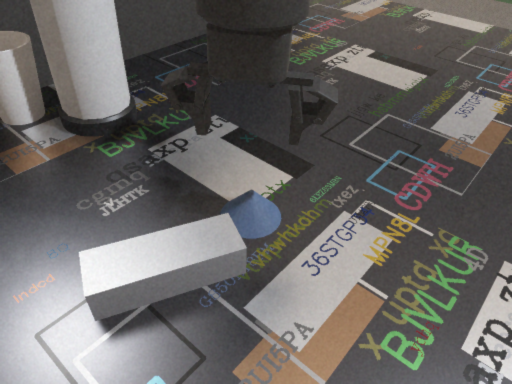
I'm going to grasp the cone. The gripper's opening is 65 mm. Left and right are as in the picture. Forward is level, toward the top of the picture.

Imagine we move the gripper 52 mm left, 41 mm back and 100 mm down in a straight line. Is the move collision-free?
No.
